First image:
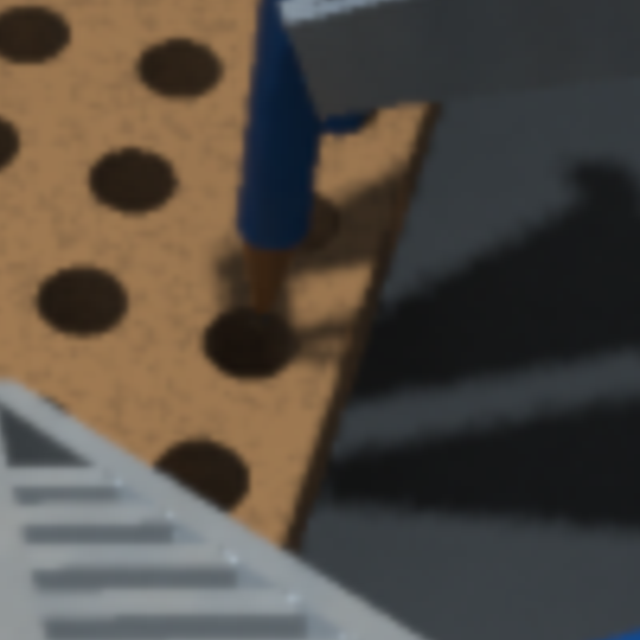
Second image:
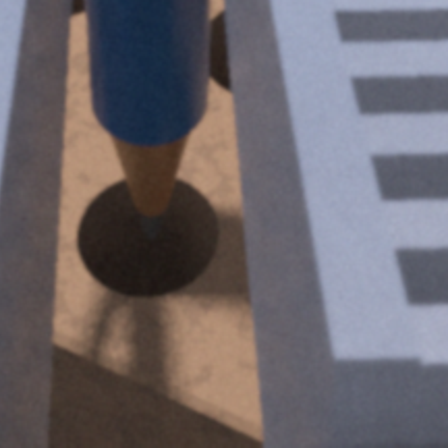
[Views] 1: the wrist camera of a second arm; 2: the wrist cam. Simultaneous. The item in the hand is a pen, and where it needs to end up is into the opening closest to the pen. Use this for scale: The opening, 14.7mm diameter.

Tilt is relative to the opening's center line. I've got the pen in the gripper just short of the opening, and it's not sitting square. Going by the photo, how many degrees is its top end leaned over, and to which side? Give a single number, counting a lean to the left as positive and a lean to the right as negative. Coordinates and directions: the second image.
-3°
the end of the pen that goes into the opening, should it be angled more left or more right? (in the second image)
right
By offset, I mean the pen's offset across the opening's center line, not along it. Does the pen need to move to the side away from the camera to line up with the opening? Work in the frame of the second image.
Yes
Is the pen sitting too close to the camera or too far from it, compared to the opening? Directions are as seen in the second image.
Too close
